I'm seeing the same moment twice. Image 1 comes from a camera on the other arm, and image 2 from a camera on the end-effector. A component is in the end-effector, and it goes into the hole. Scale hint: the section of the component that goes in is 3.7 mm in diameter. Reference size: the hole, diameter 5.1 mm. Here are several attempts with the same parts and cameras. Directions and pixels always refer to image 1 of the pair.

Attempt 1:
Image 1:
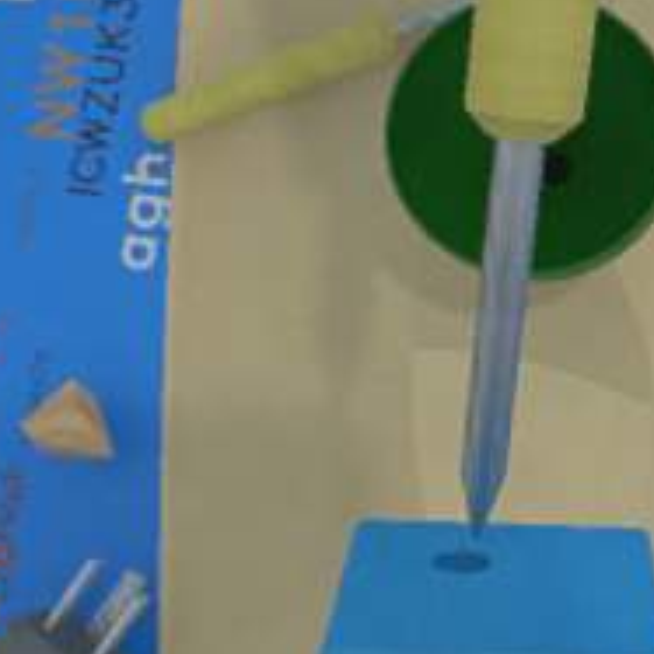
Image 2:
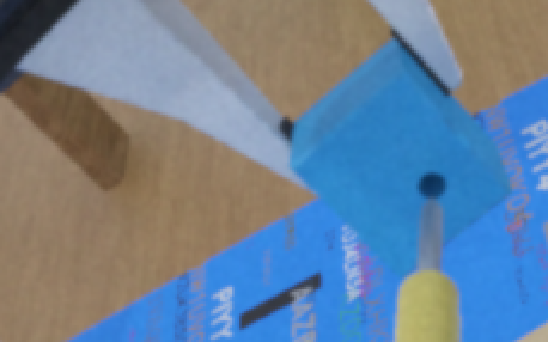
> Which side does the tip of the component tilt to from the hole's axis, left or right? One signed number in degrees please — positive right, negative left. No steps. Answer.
-4.5
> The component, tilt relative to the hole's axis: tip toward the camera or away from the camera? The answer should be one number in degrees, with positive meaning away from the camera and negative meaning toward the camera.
1.9
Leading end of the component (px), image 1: x=476, y=537
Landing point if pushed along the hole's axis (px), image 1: x=475, y=557

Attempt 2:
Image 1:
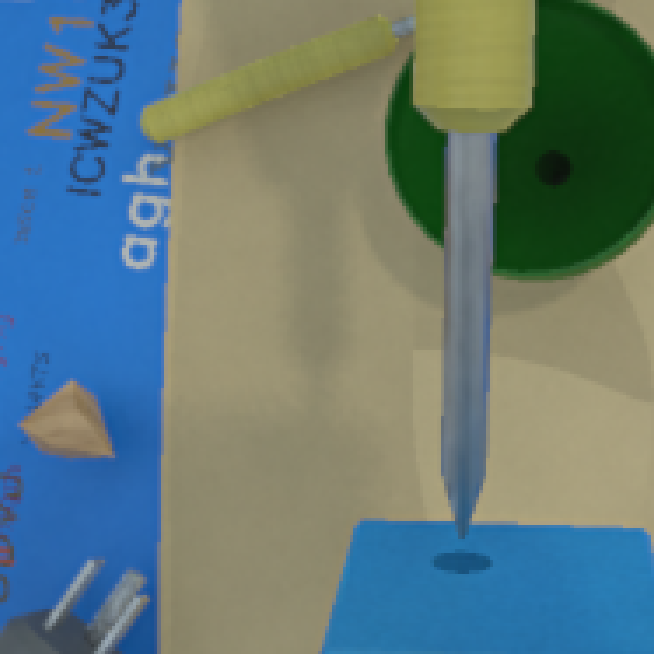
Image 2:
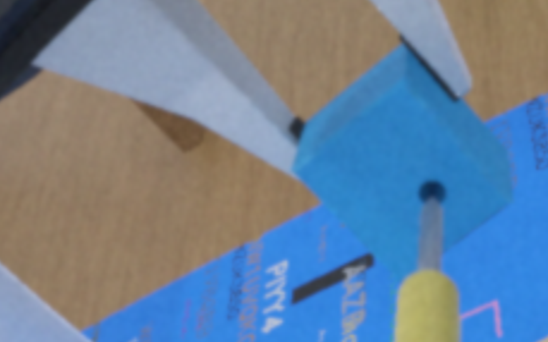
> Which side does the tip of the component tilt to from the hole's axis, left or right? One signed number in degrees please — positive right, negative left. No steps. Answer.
0.0
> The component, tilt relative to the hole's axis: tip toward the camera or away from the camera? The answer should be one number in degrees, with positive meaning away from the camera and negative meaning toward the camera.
0.0
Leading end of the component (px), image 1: x=462, y=536
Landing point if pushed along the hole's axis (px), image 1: x=461, y=562

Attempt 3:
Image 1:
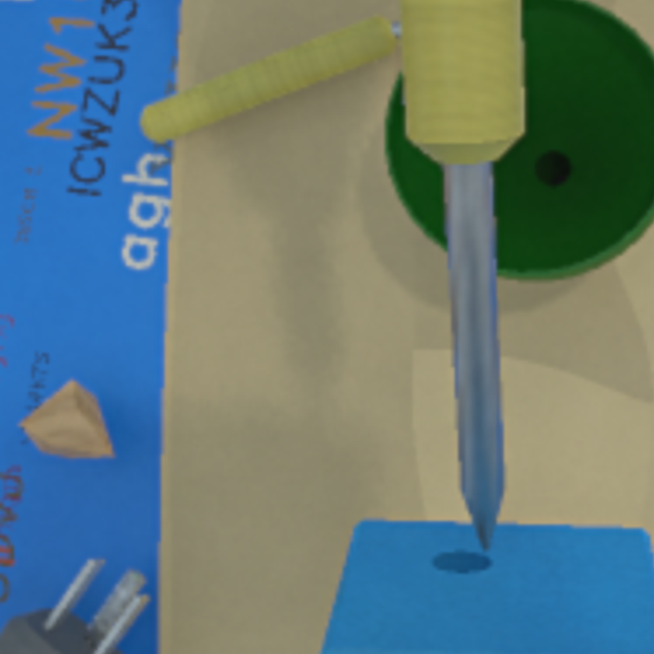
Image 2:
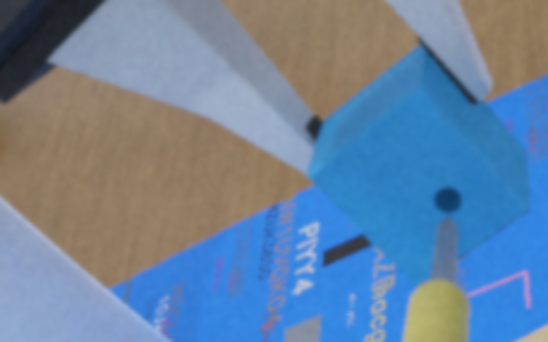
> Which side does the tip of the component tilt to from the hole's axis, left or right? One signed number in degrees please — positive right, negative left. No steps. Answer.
3.9
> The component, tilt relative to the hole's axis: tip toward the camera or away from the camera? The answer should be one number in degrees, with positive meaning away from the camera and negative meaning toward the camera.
4.6
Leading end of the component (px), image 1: x=486, y=549
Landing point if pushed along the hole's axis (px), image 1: x=485, y=551

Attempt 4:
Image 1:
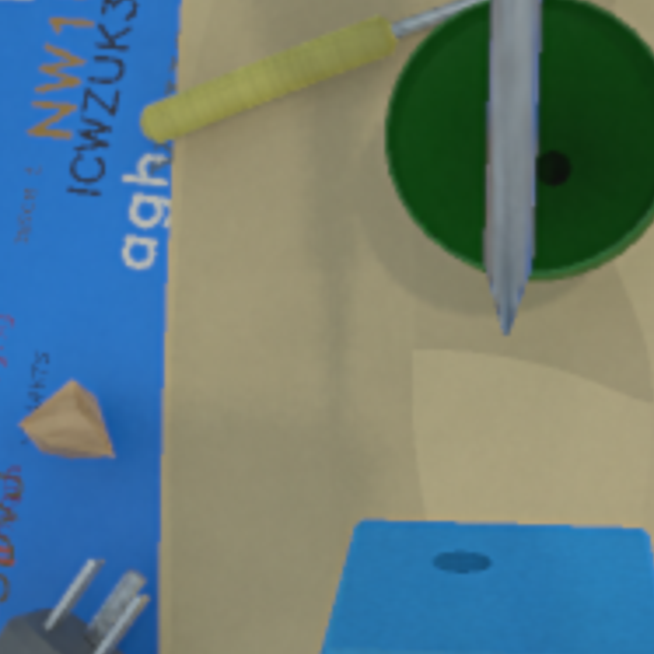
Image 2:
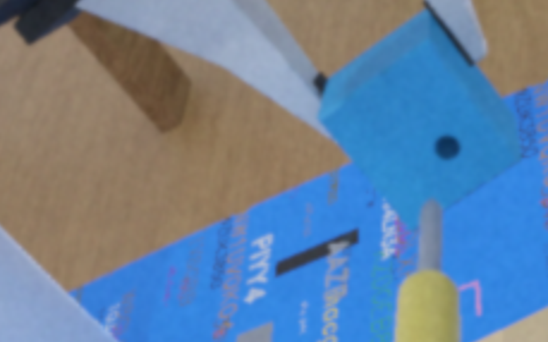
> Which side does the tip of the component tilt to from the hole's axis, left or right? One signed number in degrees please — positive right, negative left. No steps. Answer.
0.0
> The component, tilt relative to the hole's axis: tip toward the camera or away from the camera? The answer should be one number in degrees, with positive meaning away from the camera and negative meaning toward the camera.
0.0
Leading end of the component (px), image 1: x=506, y=334
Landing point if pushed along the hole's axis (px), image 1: x=499, y=563
